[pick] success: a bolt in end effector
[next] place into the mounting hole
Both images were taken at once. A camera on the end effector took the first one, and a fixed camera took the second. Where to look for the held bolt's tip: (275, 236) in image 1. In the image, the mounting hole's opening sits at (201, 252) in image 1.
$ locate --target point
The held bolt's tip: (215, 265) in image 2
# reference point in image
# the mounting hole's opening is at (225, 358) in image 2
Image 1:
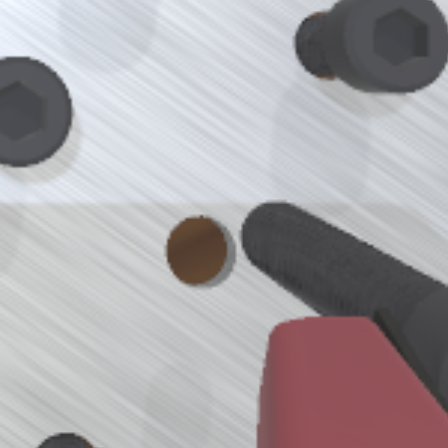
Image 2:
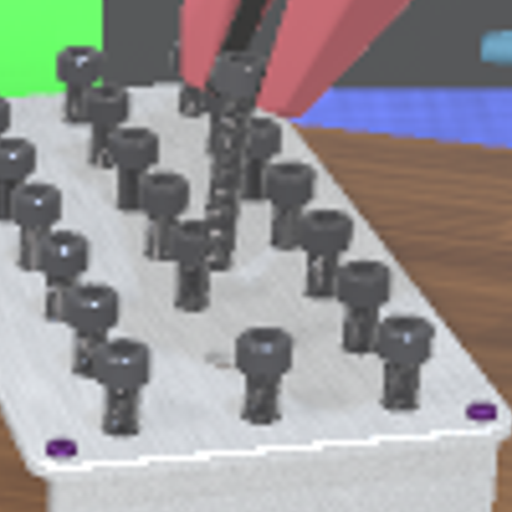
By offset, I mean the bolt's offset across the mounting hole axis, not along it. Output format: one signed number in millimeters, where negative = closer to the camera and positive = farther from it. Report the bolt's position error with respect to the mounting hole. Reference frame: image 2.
-3

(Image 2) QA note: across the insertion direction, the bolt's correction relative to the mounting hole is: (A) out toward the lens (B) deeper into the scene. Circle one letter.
B

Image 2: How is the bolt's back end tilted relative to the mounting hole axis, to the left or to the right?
Right

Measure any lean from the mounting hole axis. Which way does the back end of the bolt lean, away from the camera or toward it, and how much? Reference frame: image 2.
Away from the camera, 4 degrees.

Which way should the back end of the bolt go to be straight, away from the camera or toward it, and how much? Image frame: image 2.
Toward the camera, 4 degrees.
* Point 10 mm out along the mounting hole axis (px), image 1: (238, 267)
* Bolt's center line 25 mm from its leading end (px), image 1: (430, 333)
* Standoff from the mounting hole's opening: 18 mm
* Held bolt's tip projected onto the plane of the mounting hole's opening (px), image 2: (210, 364)
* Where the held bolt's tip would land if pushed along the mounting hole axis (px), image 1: (201, 213)

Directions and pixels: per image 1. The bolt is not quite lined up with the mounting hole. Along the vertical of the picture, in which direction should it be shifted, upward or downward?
Downward

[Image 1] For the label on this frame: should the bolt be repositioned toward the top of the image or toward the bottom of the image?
Bottom
